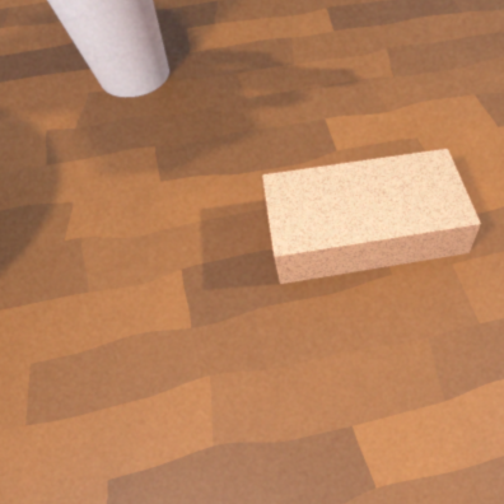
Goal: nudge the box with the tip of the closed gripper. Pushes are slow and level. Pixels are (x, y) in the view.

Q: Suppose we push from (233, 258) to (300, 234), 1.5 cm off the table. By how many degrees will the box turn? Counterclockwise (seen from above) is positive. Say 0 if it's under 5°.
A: 0
